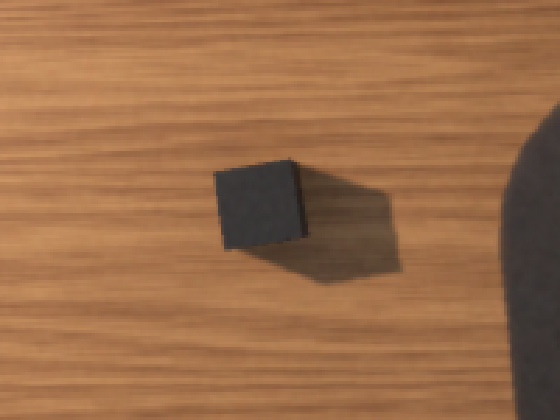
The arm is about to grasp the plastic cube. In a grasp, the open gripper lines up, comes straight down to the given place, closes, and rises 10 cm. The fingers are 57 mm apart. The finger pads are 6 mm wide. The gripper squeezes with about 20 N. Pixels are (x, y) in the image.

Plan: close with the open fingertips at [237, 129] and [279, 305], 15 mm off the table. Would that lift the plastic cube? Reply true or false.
true
